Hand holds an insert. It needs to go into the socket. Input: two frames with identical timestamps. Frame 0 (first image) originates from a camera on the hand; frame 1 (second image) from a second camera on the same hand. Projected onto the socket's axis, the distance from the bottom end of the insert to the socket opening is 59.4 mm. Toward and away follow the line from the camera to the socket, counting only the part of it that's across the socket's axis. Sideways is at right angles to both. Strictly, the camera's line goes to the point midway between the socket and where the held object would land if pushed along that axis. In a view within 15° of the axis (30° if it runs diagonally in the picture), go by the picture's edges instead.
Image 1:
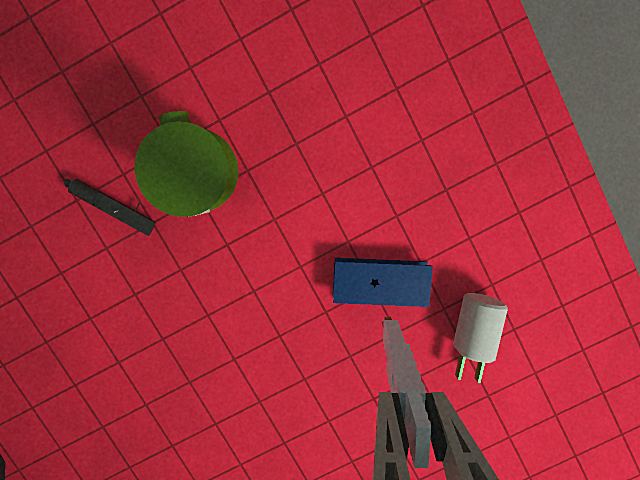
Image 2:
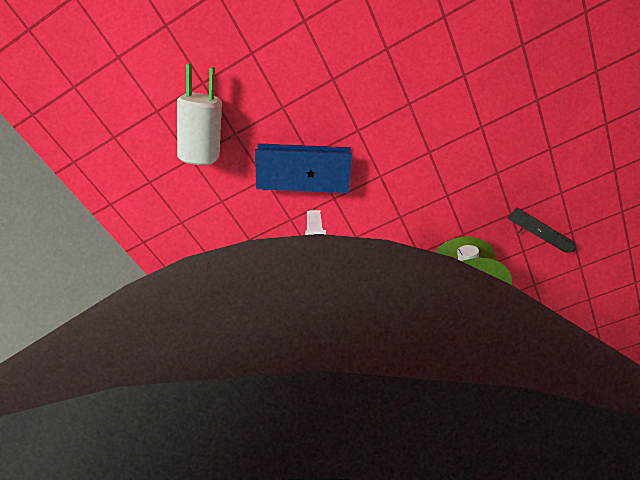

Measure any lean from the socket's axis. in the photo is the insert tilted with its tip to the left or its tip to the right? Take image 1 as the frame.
right

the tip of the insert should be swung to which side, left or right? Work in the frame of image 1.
left

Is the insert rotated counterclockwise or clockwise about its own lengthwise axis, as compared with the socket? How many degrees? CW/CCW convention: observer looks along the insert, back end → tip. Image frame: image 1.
Unclear from this view: probably between 18.0° clockwise and 11.0° counterclockwise. I'd look again from closer, or from another side.

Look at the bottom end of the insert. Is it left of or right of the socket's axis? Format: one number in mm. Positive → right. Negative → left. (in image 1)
-3.0

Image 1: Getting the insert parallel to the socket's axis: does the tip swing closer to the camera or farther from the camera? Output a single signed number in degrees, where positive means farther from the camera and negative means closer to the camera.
2.5

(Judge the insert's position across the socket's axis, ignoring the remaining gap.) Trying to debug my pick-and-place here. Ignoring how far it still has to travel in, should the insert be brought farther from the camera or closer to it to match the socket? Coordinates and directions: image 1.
Closer

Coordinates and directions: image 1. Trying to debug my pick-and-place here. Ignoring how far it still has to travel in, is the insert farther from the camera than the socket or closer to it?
Farther
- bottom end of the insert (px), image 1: (387, 320)
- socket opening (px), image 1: (374, 282)
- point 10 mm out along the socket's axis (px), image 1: (377, 287)
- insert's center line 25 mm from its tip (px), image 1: (394, 345)
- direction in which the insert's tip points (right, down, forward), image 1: [0.05, -0.22, 0.97]
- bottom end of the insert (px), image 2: (312, 212)
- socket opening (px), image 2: (310, 174)
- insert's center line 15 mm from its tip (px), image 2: (314, 224)
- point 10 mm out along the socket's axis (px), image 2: (310, 179)
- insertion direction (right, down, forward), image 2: [0.00, -0.50, 0.87]
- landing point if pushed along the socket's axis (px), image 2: (314, 170)
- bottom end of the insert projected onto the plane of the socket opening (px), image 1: (371, 286)
